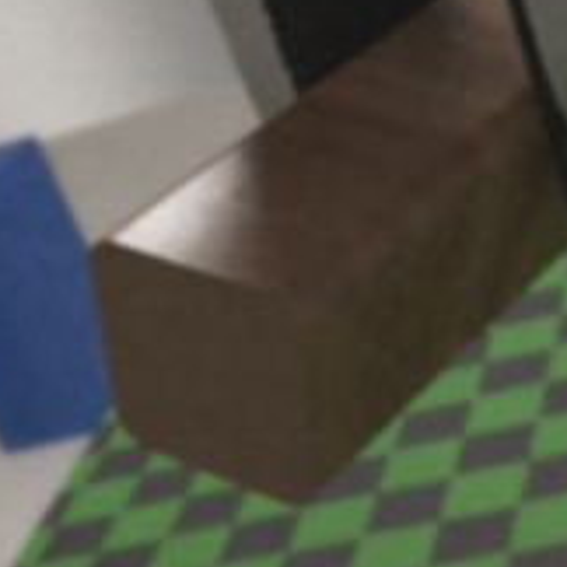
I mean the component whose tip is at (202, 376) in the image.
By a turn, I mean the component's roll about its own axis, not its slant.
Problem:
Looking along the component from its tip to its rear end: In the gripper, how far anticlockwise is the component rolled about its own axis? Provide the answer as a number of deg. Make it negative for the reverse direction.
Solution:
-21
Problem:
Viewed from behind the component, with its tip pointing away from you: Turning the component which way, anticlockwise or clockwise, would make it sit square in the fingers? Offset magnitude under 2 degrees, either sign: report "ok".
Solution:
clockwise
